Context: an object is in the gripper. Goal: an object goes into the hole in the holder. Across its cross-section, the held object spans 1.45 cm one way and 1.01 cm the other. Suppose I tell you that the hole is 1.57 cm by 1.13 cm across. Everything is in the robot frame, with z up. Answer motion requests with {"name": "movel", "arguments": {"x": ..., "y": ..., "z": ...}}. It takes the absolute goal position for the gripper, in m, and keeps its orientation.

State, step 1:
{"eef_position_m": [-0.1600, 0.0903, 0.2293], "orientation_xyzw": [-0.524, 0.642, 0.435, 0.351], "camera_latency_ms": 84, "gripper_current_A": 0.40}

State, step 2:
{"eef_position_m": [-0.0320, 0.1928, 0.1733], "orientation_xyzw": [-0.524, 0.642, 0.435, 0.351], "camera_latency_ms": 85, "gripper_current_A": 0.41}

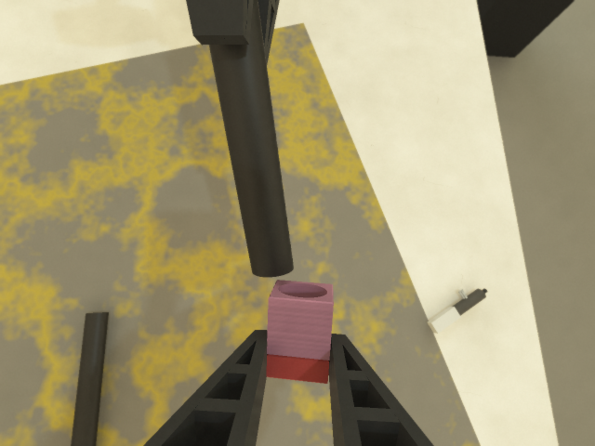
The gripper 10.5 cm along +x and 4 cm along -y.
{"name": "movel", "arguments": {"x": 0.0730, "y": 0.1528, "z": 0.1733}}
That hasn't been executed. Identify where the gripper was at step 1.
[-0.1600, 0.0903, 0.2293]
